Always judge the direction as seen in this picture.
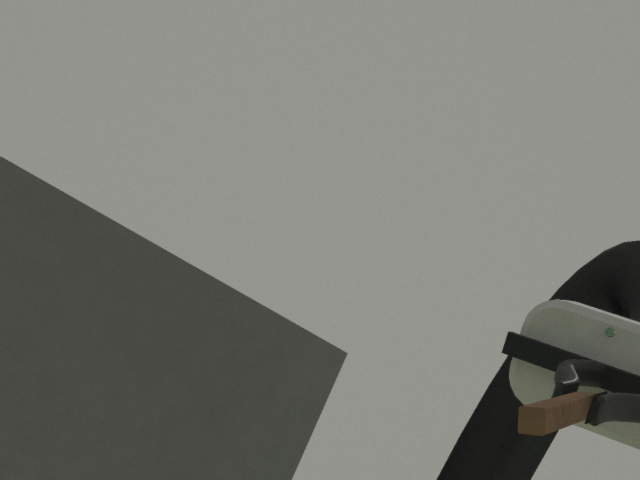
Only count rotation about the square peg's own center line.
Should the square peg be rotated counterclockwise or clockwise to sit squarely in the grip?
Clockwise
